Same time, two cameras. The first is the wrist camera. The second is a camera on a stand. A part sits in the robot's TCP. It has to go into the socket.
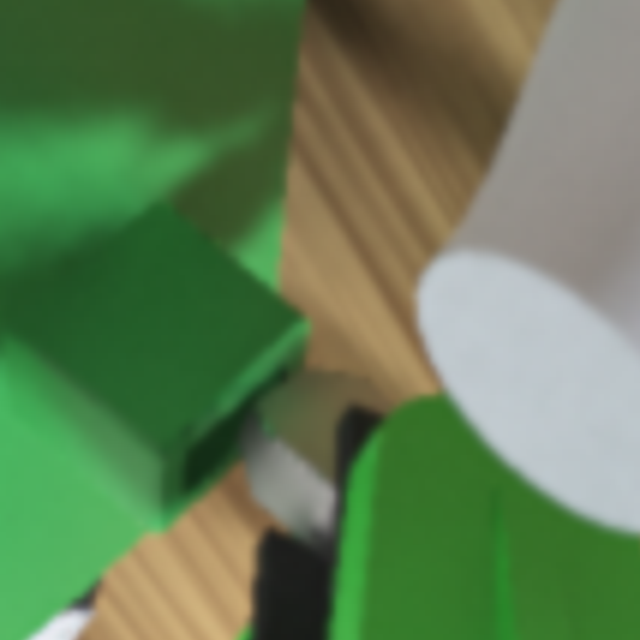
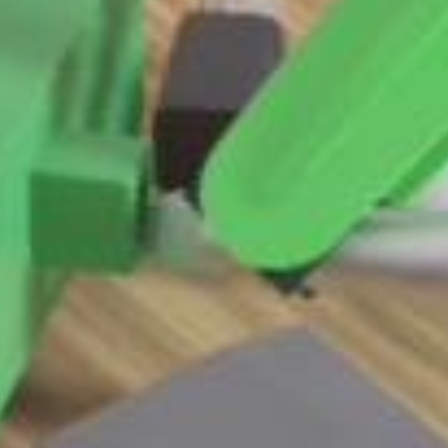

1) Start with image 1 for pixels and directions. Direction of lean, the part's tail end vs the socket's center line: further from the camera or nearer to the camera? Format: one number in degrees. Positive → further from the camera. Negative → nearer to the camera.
0.9

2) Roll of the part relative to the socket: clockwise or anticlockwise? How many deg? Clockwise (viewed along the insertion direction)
Clockwise, 13.9°

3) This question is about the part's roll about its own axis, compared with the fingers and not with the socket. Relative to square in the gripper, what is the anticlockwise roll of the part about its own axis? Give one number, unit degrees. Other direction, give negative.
16.8

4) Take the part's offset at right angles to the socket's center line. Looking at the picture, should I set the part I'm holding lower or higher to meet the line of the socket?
lower
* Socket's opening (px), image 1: [235, 430]
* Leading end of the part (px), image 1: [273, 404]
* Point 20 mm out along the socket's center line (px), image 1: [477, 629]
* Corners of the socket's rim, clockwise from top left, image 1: [186, 451], [286, 360], [281, 410], [184, 500]
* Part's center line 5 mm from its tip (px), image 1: [330, 455]
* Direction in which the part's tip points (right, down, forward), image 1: [-0.75, -0.63, 0.21]
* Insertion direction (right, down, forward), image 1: [-0.77, -0.59, 0.22]
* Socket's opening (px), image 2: [143, 208]
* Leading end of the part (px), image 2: [149, 226]
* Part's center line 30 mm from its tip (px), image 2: [385, 253]
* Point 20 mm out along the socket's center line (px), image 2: [301, 228]
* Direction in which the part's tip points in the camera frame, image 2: [-0.97, -0.10, 0.21]
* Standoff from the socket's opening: 0.6 mm
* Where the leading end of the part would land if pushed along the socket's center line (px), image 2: [144, 225]
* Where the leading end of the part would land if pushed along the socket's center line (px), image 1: [265, 398]
